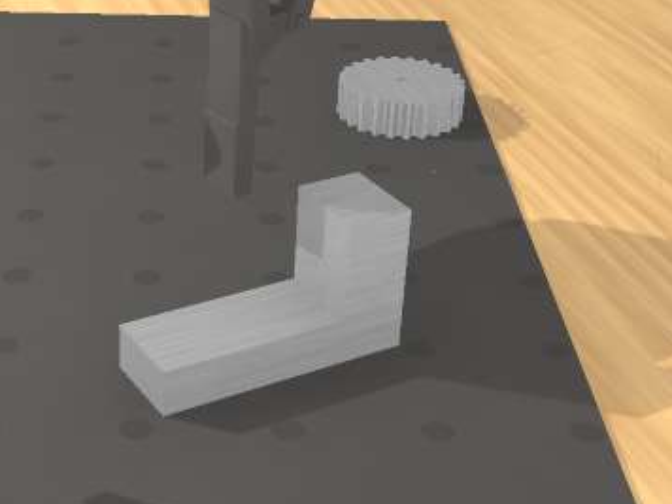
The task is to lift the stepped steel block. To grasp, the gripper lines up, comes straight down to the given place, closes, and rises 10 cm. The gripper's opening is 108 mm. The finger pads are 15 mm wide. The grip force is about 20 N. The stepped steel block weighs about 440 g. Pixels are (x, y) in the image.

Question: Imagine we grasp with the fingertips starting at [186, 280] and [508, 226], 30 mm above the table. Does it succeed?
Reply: Yes
